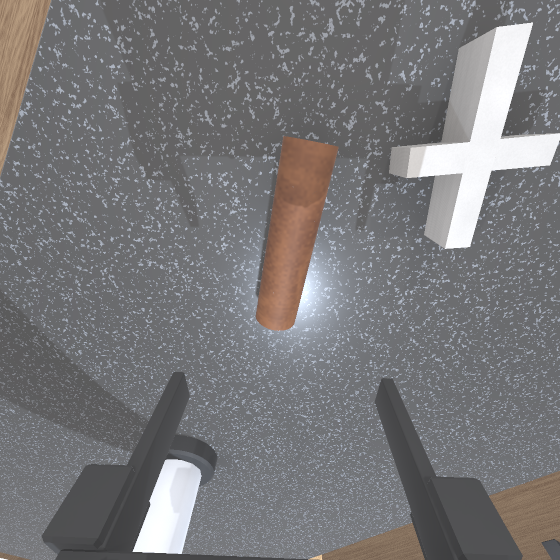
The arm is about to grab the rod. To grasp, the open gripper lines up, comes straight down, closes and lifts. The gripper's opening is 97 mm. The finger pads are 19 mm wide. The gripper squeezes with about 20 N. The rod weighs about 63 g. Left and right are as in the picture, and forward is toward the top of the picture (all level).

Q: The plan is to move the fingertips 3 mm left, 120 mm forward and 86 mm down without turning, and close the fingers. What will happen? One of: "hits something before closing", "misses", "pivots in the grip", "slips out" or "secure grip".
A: slips out

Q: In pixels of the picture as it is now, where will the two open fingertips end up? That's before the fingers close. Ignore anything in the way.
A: (198, 123) and (363, 125)
